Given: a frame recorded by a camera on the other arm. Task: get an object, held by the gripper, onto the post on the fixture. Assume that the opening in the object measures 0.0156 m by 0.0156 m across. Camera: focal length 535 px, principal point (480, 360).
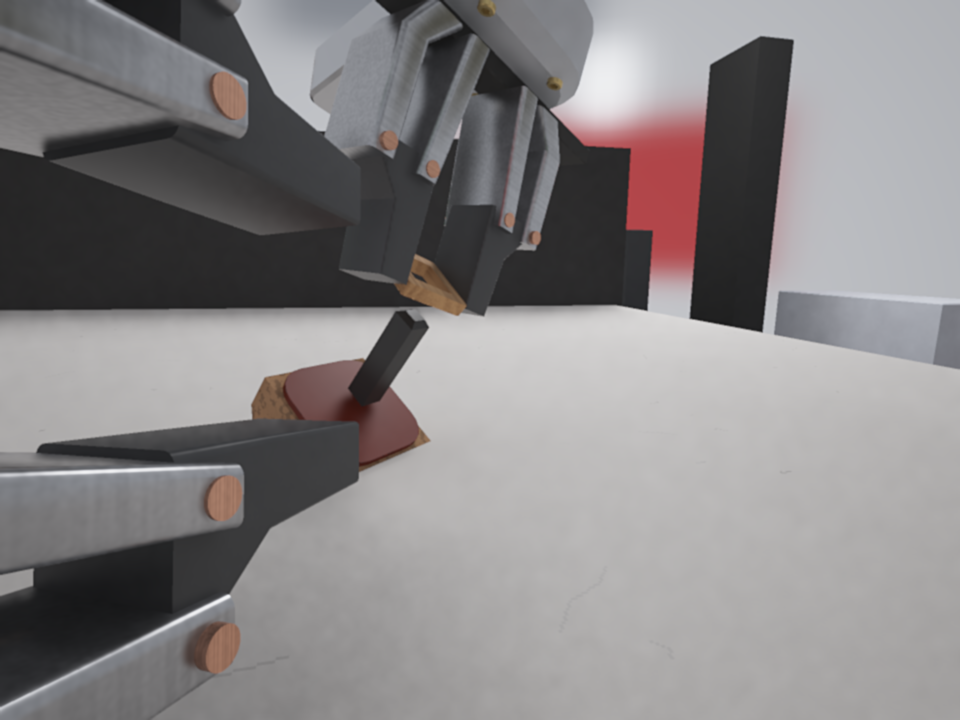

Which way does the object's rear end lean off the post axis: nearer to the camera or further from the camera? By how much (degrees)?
10° further

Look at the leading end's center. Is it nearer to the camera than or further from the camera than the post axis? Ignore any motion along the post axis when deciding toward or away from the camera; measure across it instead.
nearer

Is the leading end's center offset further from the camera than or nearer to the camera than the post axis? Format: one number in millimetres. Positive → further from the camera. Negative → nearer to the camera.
-9

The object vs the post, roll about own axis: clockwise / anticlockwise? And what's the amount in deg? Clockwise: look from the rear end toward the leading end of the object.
18° clockwise

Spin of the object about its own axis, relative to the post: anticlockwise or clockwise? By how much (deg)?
18° clockwise

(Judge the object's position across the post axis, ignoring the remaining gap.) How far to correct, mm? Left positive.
-6 mm

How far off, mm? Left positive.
6 mm
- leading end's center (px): (414, 283)
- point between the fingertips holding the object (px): (415, 294)
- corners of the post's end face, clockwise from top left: (405, 310), (415, 309), (425, 319), (415, 321)
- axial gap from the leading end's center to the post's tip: 14 mm
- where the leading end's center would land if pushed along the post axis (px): (393, 317)
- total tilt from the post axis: 11°
